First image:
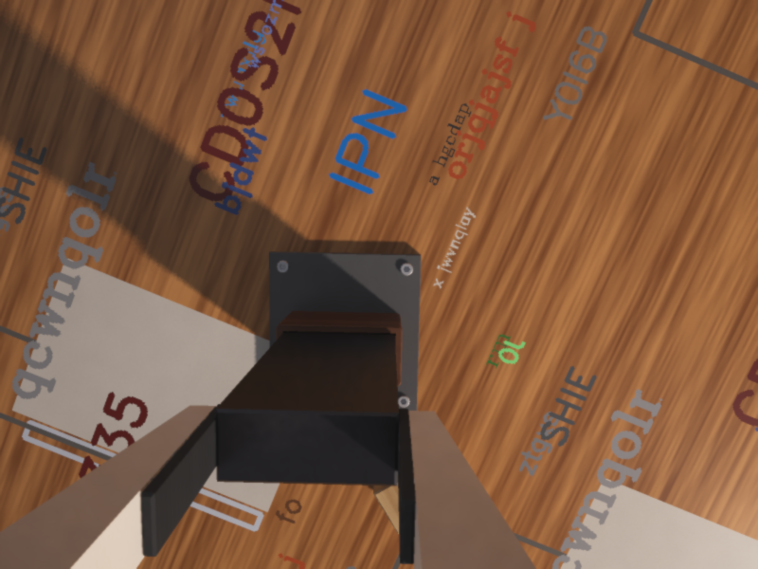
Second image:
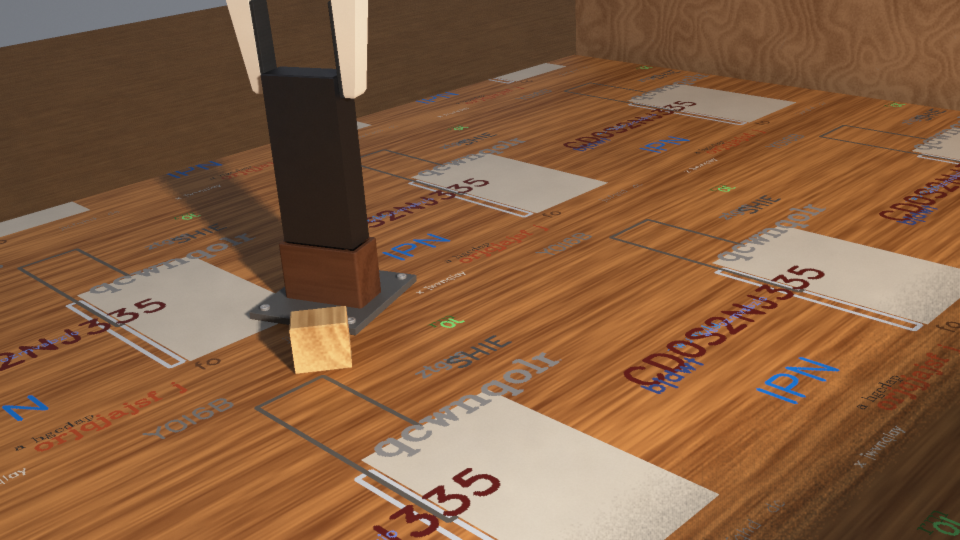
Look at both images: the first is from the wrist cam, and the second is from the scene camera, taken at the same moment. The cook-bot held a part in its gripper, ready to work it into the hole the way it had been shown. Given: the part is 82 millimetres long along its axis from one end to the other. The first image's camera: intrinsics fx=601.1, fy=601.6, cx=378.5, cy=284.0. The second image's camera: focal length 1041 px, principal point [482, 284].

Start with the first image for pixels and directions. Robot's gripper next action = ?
It's lined up and straight, so guide it straight in.
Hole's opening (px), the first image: [338, 355]
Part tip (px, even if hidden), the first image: [338, 356]
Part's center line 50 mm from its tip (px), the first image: [323, 401]
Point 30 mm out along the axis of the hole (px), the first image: [330, 379]
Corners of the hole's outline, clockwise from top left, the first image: [282, 330], [395, 333], [394, 380], [282, 378]
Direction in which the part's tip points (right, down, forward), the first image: [0.01, -0.12, 0.99]
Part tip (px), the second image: [326, 240]
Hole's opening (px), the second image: [327, 240]
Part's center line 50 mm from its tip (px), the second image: [314, 140]
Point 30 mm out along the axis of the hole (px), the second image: [319, 181]
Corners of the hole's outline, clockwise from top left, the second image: [283, 242], [302, 230], [370, 238], [353, 251]
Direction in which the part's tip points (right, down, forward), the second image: [0.05, 0.91, 0.41]
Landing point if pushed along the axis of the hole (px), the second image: [326, 240]
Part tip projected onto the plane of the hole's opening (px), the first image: [338, 356]
